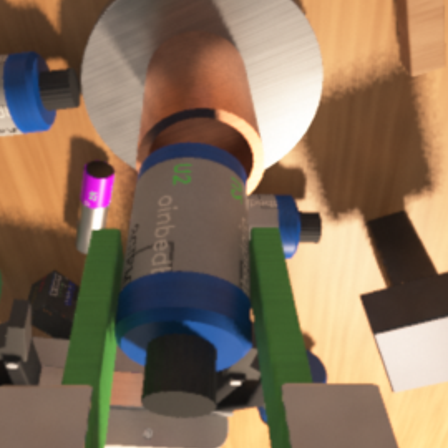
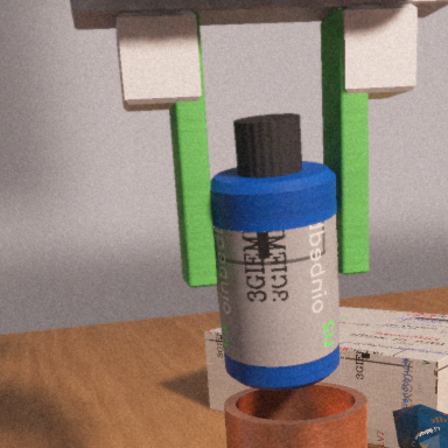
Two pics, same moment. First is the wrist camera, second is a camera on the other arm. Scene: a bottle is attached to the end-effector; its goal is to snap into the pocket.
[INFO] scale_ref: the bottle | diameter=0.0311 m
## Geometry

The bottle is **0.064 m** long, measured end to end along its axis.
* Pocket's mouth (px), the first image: (200, 164)
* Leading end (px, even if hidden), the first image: (192, 177)
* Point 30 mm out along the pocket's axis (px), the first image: (203, 232)
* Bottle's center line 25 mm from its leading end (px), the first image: (187, 248)
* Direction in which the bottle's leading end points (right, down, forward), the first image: [0.06, -0.75, 0.66]
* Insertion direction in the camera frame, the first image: [0.00, -0.63, 0.78]
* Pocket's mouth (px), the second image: (294, 401)
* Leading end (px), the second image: (282, 368)
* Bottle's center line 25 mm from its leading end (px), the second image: (276, 280)
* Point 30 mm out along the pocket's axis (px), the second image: (291, 292)
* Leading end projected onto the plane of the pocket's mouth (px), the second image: (283, 400)
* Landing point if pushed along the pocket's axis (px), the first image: (191, 158)
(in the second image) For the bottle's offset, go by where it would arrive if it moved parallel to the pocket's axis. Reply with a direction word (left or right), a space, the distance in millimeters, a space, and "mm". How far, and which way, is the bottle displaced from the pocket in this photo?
left 3 mm
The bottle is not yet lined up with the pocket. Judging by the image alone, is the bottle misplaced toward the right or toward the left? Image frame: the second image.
Toward the left
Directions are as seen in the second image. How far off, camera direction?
1 mm too far from the camera.
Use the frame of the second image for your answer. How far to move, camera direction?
1 mm toward the camera.
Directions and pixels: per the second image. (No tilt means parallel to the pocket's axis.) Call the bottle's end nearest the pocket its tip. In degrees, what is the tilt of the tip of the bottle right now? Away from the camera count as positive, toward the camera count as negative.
+10°
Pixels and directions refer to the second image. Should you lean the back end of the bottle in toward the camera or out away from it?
away
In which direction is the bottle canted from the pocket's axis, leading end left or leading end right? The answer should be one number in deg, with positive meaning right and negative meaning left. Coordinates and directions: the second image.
1
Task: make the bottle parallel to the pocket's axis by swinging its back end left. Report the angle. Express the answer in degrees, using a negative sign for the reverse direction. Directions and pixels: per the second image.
-1
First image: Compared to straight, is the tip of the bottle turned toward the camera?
Yes
